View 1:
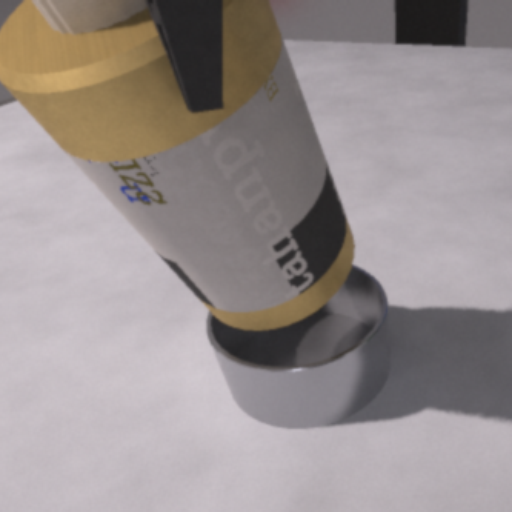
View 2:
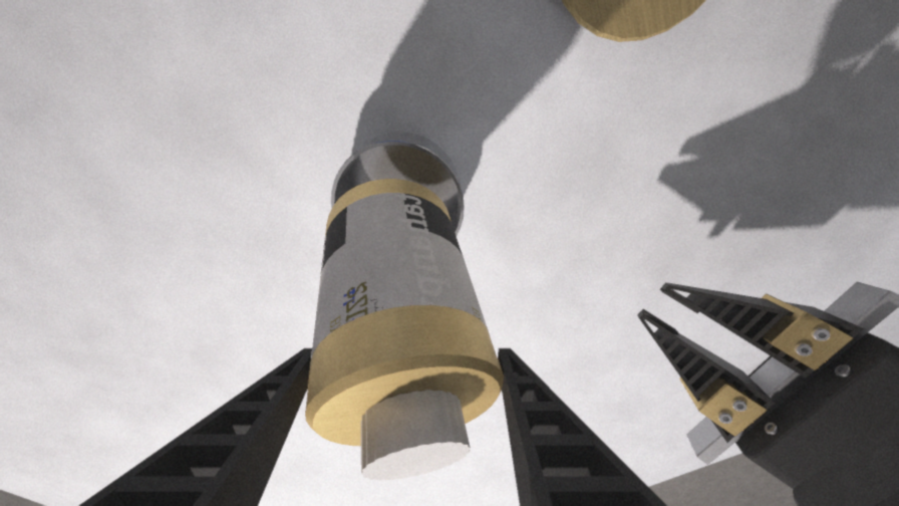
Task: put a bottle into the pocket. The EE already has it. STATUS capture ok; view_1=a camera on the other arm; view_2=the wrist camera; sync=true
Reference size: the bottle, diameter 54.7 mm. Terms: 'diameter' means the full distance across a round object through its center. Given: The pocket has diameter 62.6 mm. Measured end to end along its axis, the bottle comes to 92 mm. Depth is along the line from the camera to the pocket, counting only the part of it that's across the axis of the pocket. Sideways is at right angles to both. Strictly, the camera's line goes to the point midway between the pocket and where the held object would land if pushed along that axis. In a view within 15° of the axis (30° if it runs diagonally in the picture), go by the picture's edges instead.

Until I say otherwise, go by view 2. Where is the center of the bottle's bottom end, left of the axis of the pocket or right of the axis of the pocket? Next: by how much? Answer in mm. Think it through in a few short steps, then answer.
Leading end at (390, 229), pocket at (398, 210)
Gap along the axis ≈ 17.6 mm
Pushed straight in, it lands at (395, 215)
Its miss has a component of 1.5 px left
Scale that way ≈ 2.03 px/mm
Offset = 1.5 / 2.03 = 0.7 mm
=> 0.7 mm left
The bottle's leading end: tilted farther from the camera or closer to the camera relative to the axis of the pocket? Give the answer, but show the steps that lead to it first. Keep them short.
Leading end at (390, 229)
50 mm back along its center line: (401, 321)
If it were straight, that would be at (370, 293)
The difference has a component of 24.3 px farther from the camera
At about 2.44 px/mm, that's 24.3 / 2.44 = 10.0 mm
Its back end leans asin(10.0 / 50) = 12° that way, so its leading end points closer to the camera
=> Closer
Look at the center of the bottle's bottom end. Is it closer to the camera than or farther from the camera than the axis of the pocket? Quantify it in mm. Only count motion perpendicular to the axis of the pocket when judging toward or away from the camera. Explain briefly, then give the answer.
View 2: leading end at (390, 229), pocket at (398, 210)
View 1: leading end at (278, 265), pocket at (297, 306)
Let g be the gap along the axis, d the offset away from view 2's camera, and s the offset to the right in view 2
s ≈ -0.7 mm
In view 2 it looks 9.5 mm out along the axis: 0.36 g + 0.93 d + 0.01 s = 9.5
In view 1 it looks 14.8 mm out along the axis: 0.81 g + 0.05 d - 0.59 s = 14.8
Solving: g = 17.6 mm, d = 3.4 mm
=> 3.4 mm farther
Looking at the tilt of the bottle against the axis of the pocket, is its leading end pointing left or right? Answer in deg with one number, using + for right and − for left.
-15
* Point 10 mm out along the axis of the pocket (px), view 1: (292, 283)
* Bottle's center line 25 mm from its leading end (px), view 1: (245, 209)
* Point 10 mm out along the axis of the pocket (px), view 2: (396, 217)
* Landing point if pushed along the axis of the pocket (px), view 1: (288, 306)
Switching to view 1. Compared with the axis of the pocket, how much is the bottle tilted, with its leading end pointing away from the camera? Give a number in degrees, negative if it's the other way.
14
